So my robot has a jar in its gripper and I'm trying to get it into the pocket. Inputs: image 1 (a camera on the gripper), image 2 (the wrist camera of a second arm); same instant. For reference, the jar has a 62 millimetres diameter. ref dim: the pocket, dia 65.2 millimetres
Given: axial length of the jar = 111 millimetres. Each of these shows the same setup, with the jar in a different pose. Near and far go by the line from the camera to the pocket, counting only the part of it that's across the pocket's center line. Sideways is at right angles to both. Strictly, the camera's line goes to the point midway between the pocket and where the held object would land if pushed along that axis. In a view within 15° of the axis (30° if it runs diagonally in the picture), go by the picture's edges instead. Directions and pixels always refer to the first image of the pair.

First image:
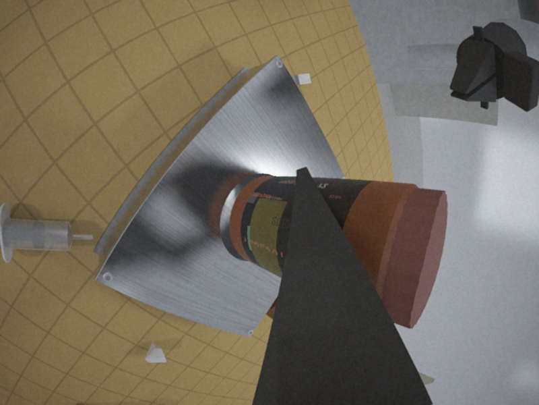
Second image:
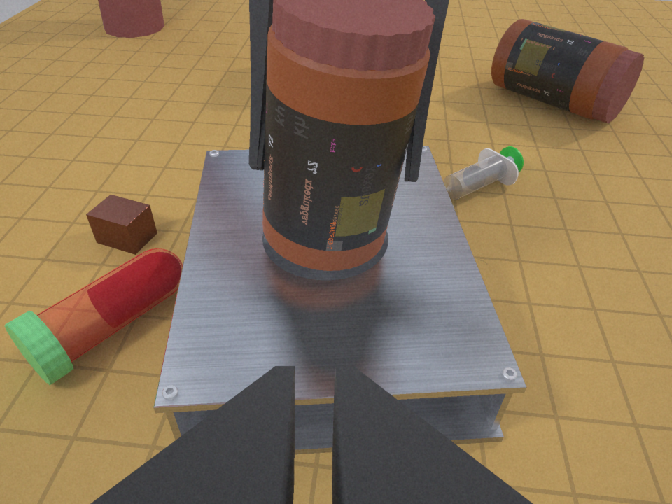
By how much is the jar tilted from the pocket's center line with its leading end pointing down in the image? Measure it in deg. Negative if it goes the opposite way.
+4
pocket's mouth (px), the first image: [259, 218]
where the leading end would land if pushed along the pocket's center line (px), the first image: [261, 218]
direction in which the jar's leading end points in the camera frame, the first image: [-0.64, -0.11, 0.76]

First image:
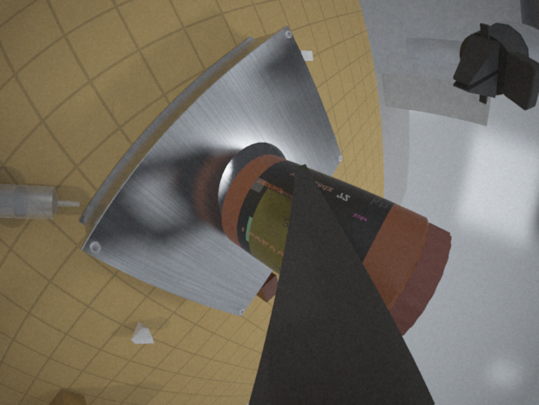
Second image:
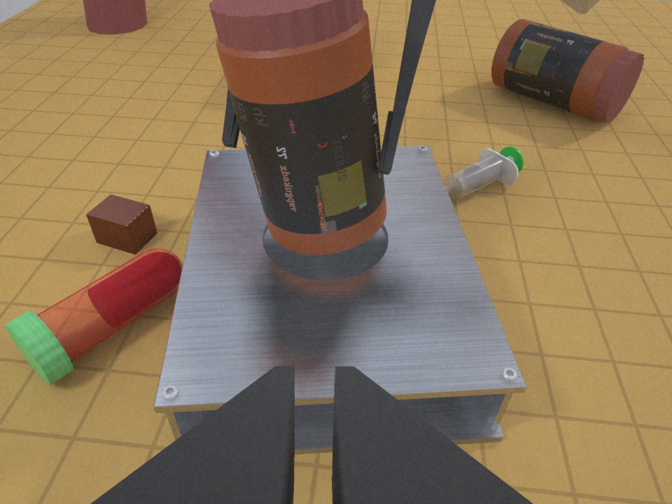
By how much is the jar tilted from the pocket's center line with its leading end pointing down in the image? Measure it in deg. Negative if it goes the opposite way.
-5
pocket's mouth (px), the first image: [258, 190]
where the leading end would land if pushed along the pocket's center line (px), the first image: [251, 197]
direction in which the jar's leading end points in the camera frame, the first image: [-0.75, -0.39, 0.53]

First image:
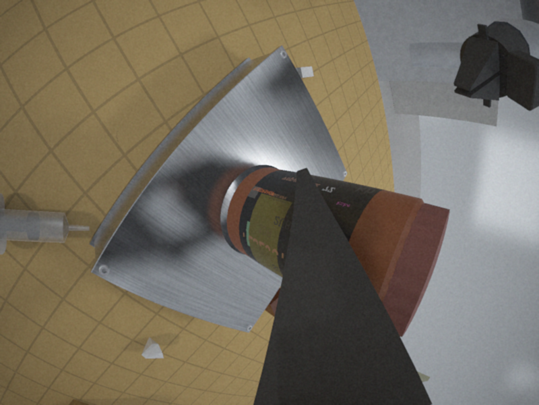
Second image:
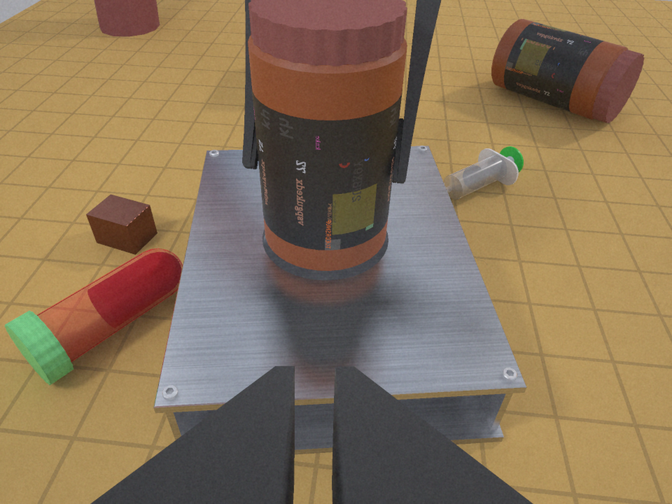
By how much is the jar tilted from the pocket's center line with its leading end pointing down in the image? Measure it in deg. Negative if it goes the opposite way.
0
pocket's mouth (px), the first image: [261, 211]
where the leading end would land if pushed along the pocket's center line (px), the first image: [261, 211]
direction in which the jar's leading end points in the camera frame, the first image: [-0.67, -0.23, 0.71]

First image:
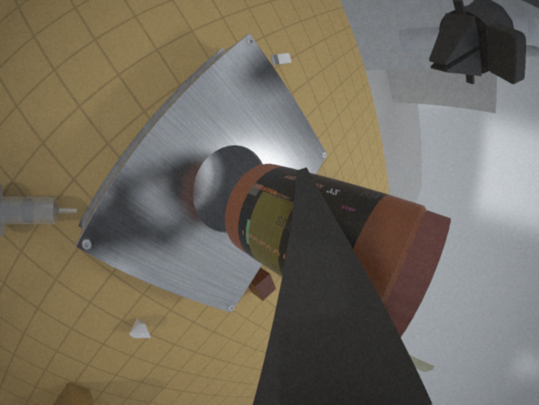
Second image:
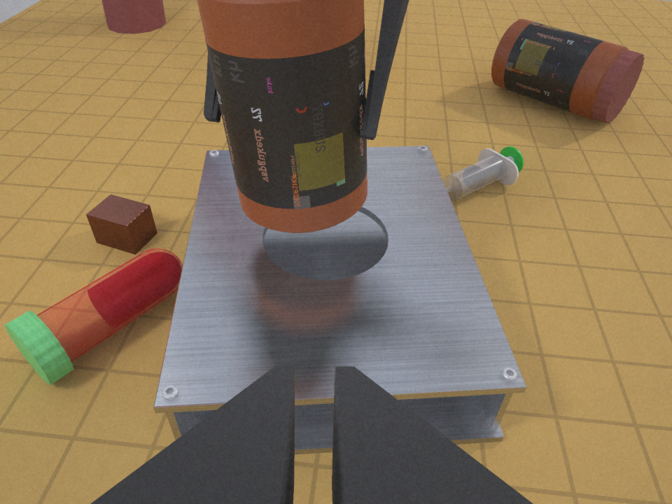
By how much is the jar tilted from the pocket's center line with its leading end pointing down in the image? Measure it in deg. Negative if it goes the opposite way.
-3
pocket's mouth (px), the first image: [234, 190]
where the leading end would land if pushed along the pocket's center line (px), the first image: [240, 200]
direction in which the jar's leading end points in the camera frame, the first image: [-0.70, -0.28, 0.66]

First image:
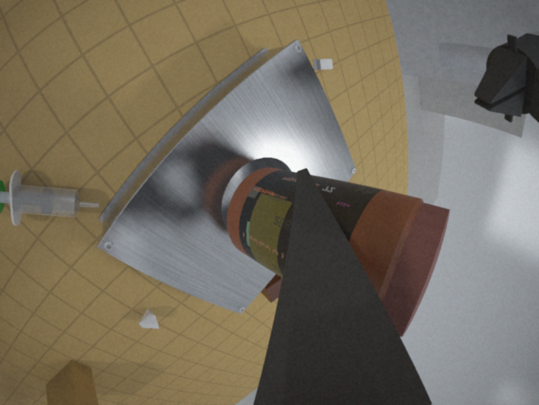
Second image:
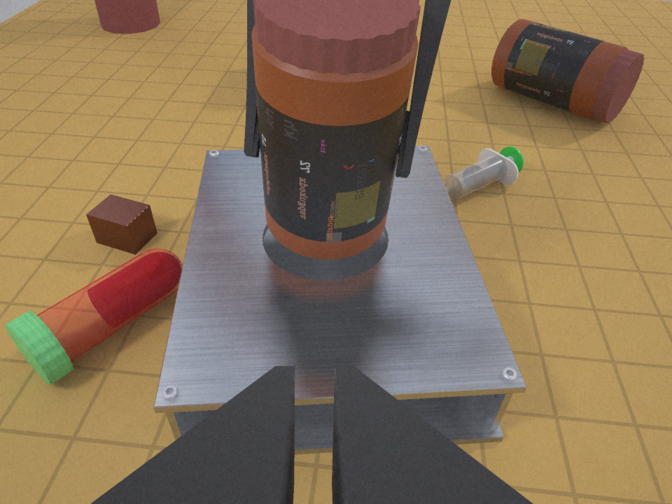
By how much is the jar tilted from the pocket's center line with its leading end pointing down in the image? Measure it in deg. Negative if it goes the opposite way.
+9
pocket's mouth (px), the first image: [262, 201]
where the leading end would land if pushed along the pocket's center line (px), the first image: [256, 207]
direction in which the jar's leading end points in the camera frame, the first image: [-0.67, -0.23, 0.71]

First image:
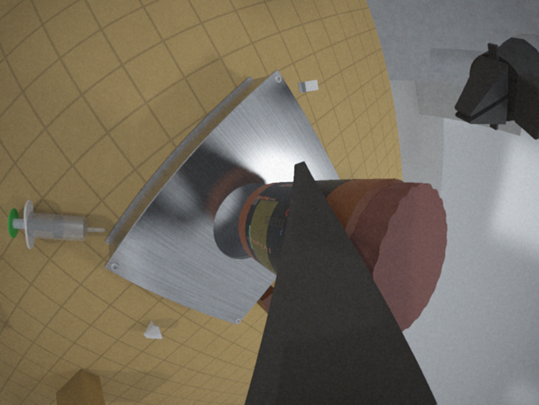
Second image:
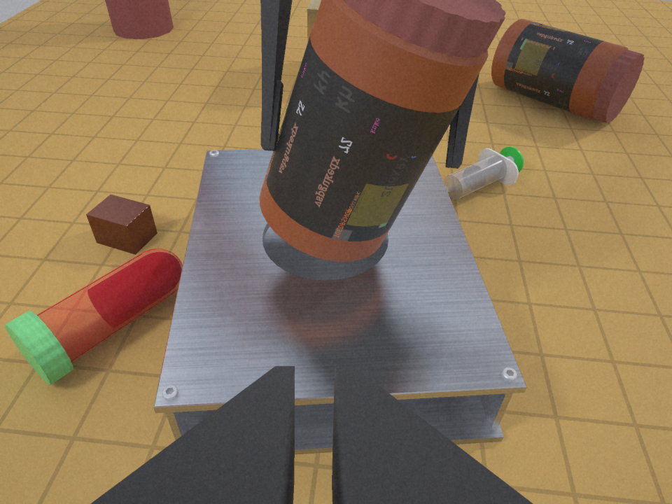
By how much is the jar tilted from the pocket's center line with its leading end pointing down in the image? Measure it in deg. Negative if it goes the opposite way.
+6
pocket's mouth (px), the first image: [251, 223]
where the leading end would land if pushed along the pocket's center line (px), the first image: [261, 214]
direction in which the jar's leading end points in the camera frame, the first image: [-0.44, -0.06, 0.90]
